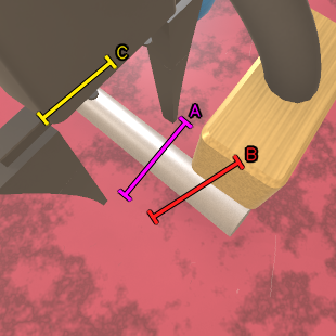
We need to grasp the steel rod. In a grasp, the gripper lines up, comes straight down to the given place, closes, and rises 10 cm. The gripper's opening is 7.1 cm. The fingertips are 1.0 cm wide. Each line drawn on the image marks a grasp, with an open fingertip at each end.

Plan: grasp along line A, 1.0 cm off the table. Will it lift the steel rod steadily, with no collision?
Yes.
